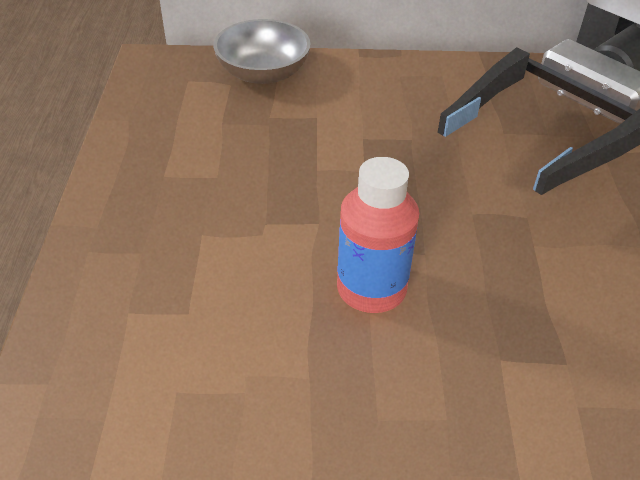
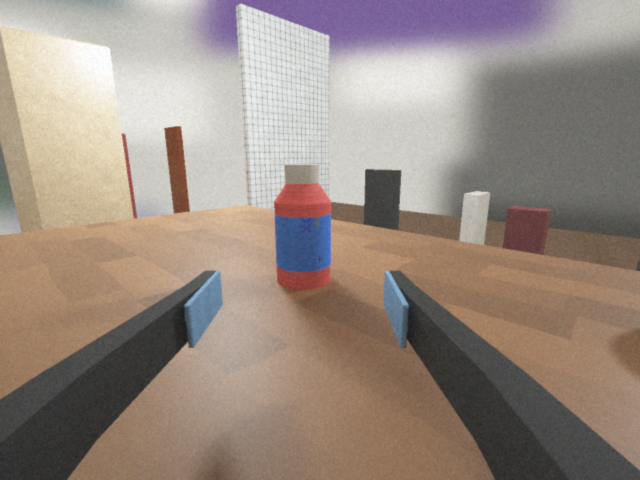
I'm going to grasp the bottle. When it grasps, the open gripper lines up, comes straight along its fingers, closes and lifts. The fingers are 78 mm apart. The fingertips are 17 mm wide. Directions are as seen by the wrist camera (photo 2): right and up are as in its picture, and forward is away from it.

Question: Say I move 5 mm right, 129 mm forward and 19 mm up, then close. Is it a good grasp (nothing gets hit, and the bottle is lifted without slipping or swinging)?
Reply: Yes.

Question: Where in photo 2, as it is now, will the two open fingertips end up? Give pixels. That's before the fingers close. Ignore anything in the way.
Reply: (271, 244) and (360, 244)

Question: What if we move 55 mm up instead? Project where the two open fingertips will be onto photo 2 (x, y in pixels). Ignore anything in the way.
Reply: (221, 173) and (383, 173)

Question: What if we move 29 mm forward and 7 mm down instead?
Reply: (236, 292) and (374, 292)

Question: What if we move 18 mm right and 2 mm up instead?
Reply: (258, 282) and (420, 282)

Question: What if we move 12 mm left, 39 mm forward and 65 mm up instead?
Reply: (220, 170) and (350, 170)

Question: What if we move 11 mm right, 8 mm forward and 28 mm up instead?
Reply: (249, 230) and (403, 230)

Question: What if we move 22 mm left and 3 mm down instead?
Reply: (177, 294) and (338, 294)

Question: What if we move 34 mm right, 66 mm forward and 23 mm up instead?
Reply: (299, 239) and (414, 239)

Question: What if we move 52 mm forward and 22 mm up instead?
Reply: (245, 242) and (368, 242)
